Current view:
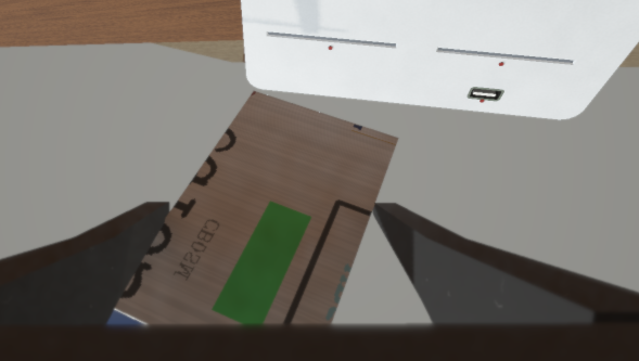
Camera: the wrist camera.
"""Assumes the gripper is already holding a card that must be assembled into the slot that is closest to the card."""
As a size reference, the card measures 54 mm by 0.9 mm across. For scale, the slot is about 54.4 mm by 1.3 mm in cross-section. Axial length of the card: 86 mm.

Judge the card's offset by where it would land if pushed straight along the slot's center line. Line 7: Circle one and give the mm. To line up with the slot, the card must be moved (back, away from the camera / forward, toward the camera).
Back, away from the camera, 4.1 mm
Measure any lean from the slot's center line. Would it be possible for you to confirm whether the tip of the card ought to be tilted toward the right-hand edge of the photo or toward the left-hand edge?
It ought to be tilted toward the left-hand edge.
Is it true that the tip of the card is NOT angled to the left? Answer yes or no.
yes
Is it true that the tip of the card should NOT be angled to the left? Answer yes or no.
no
